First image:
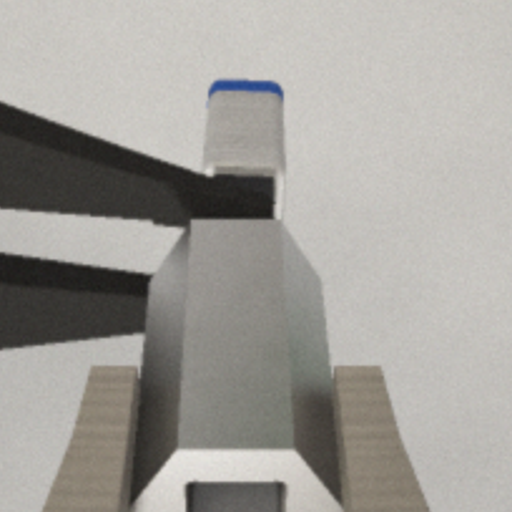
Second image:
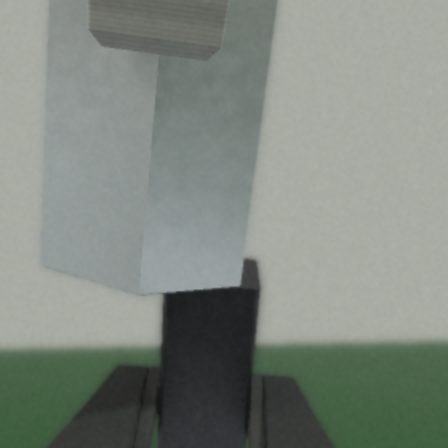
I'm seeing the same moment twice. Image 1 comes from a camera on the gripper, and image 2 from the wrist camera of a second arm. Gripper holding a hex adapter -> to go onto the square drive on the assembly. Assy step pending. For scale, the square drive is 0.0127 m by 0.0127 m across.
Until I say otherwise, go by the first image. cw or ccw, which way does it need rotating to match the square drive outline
cw

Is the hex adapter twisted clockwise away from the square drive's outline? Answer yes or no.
No

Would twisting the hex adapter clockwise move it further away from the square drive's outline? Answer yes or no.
No

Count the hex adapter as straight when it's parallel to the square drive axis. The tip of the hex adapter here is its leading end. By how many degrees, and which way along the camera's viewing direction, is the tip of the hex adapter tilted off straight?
3° toward the camera

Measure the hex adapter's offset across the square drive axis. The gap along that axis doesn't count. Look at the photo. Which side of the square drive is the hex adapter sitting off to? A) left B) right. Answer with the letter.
A

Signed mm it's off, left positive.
1 mm

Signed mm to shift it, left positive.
-1 mm

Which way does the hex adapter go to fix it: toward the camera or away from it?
Away from the camera, 9 mm.

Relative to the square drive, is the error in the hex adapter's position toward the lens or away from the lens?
Toward the lens
